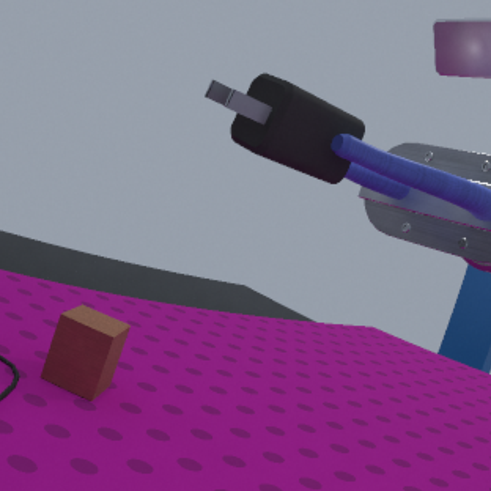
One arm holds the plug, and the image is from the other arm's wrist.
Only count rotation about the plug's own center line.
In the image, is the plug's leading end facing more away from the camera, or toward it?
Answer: toward
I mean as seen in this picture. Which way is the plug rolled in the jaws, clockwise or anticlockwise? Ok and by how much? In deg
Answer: 9.3° clockwise
